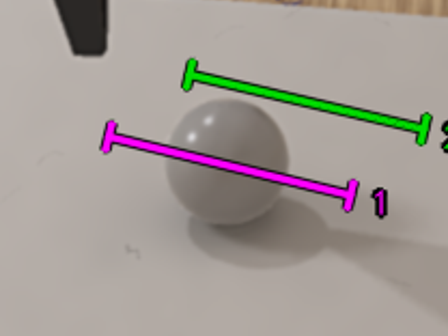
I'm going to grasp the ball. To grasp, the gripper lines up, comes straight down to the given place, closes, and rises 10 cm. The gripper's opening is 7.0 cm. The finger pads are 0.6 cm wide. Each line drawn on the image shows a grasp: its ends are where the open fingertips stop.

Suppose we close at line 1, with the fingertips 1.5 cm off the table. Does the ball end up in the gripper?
Yes.
